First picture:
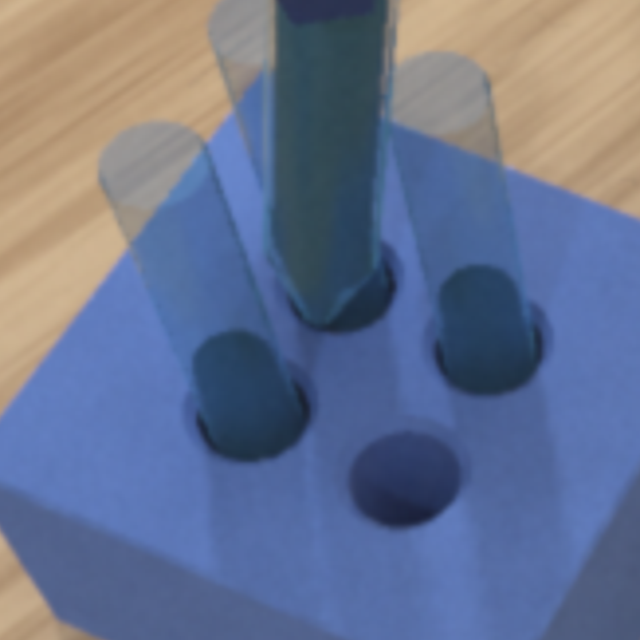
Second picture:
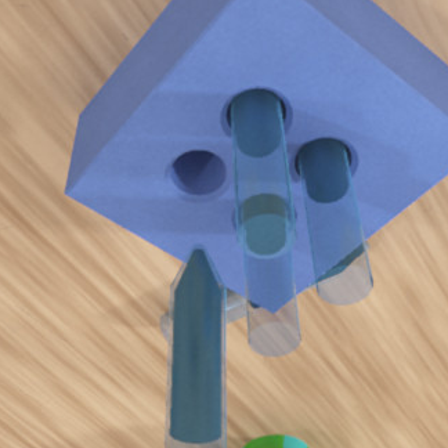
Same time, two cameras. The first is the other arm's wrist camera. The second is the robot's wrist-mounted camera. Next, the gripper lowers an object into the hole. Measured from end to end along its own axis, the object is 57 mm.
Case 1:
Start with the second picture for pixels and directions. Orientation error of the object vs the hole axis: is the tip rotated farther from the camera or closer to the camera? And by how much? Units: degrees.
closer, 14°
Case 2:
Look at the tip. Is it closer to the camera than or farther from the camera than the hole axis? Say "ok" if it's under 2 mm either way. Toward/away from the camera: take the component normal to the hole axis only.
closer
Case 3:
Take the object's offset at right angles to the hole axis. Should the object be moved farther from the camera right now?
Yes
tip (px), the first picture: (318, 314)
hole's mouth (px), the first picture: (403, 472)
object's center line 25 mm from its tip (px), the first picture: (328, 78)
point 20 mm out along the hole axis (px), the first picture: (361, 333)
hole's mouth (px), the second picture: (198, 176)
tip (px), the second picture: (198, 247)
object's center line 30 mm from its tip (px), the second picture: (195, 419)
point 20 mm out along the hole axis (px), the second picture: (198, 248)
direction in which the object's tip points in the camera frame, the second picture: [0.02, -0.85, 0.53]
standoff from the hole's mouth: 23.1 mm
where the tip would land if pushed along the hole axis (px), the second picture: (198, 163)
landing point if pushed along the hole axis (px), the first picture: (370, 478)
